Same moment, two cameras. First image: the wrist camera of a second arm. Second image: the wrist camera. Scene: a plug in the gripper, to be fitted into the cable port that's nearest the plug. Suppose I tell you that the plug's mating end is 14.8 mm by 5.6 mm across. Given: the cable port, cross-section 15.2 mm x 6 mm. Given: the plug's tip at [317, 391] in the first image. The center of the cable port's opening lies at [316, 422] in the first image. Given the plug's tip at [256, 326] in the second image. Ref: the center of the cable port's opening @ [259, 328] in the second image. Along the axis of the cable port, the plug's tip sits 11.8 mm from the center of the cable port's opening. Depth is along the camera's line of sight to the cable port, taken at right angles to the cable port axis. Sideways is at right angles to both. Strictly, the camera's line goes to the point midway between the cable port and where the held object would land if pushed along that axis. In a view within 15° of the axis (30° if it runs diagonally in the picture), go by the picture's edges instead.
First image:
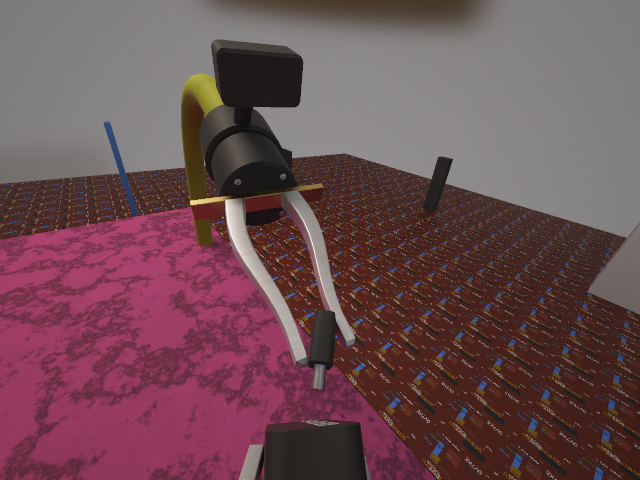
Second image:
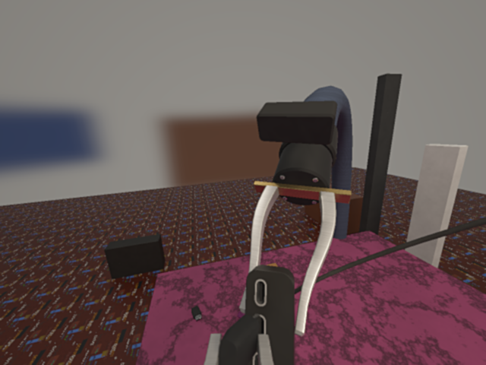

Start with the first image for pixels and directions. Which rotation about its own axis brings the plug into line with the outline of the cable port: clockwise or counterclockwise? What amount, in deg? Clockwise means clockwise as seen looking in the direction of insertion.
6 deg counterclockwise

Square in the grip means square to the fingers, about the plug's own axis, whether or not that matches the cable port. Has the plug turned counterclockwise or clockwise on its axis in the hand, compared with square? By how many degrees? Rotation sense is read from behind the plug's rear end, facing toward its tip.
8 deg clockwise

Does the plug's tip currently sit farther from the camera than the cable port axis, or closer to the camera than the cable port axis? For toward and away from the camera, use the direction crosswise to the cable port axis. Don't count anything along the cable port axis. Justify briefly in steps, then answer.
The first image: tip at [317, 391], cable port at [316, 422]
The second image: tip at [256, 326], cable port at [259, 328]
Let g be the gap along the axis, d the offset away from the first image's camera, and s the offset to the right in the first image
s ≈ 0.9 mm
In the first image it looks 11.5 mm out along the axis: 1.0 g + 0.03 d = 11.5
In the second image it looks -0.1 mm out along the axis: 0.48 g + 0.85 d + 0.2 s = -0.1
Solving: g = 11.7 mm, d = -6.9 mm
Answer: Closer

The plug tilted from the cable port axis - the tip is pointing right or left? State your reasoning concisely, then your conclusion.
Tip at [317, 391]
30 mm back along its center line: [324, 324]
If it were straight, that would be at [313, 324]
The difference has a component of 10.6 px right
At about 1.92 px/mm, that's 10.6 / 1.92 = 5.5 mm
Its rear end leans asin(5.5 / 30) = 11° that way, so its tip points left
Answer: Left
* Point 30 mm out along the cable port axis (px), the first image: [313, 351]
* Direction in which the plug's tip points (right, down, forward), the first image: [-0.12, 0.81, -0.57]
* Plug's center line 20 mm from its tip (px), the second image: [241, 343]
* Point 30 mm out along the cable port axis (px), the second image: [247, 358]
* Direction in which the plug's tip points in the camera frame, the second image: [0.47, 0.19, 0.86]
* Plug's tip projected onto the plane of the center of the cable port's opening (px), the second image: [260, 317]
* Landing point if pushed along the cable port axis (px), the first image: [318, 422]
